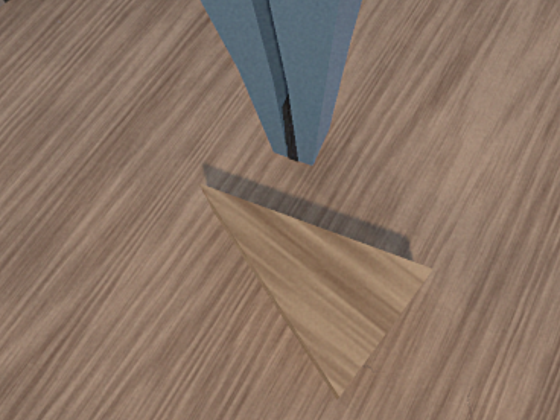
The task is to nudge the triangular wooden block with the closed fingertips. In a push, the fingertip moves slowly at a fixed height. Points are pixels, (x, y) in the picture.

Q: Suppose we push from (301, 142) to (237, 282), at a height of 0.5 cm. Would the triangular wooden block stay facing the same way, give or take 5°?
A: No.

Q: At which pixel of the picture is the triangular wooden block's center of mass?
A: (320, 286)
